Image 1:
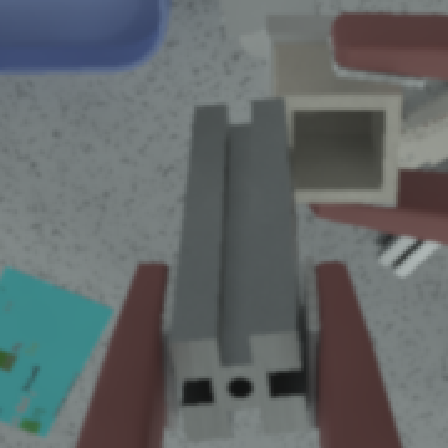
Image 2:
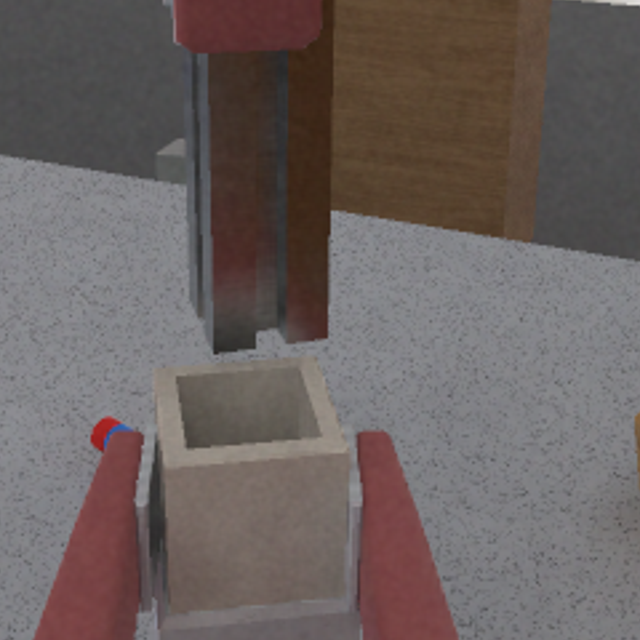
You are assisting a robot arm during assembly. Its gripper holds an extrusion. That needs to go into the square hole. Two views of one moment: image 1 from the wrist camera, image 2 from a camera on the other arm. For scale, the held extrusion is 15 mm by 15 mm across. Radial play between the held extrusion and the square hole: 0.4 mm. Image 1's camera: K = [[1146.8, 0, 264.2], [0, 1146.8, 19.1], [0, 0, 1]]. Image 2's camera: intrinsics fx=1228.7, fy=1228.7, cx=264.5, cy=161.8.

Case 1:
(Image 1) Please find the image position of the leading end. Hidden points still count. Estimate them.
(244, 141)
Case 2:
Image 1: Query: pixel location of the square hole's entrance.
(338, 150)
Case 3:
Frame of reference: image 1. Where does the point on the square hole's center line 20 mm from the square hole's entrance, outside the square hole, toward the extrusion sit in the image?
(346, 215)
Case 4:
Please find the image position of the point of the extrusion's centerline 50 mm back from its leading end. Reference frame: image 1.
(241, 333)
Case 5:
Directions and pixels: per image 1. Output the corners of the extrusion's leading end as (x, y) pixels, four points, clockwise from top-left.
(194, 106), (284, 96), (294, 175), (206, 184)
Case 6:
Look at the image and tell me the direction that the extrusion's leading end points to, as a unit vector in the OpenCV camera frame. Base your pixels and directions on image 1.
[-0.01, -0.39, 0.92]
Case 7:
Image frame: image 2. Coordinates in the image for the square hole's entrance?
(245, 405)
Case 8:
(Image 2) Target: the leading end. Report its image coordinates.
(256, 318)
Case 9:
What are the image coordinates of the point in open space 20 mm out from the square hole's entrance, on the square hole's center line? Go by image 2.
(244, 256)
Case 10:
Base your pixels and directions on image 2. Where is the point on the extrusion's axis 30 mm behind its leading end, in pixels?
(255, 103)
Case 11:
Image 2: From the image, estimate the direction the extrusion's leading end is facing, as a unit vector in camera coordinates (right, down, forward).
[0.00, 0.93, 0.37]
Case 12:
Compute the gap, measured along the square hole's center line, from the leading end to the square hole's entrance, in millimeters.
3 mm
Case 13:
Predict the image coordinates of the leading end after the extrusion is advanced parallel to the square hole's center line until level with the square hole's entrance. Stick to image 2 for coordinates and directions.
(256, 337)
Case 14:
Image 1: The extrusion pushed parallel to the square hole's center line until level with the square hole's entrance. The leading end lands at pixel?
(245, 132)
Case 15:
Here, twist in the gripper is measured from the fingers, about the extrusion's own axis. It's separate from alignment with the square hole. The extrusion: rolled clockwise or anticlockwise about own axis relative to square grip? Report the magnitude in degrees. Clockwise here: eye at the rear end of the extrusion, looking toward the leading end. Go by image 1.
anticlockwise, 7 degrees
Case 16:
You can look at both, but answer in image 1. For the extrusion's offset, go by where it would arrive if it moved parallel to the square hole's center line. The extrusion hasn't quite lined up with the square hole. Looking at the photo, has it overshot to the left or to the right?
It has overshot to the left.
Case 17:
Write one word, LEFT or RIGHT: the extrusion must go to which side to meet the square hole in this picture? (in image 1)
RIGHT
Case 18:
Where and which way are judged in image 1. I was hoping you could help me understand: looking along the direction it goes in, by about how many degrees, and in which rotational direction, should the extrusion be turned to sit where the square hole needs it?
7° clockwise
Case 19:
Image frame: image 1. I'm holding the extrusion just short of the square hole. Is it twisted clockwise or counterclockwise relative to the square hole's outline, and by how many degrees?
Counterclockwise, 7 degrees.
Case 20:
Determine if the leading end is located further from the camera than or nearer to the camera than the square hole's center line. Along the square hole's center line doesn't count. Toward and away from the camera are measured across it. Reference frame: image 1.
nearer
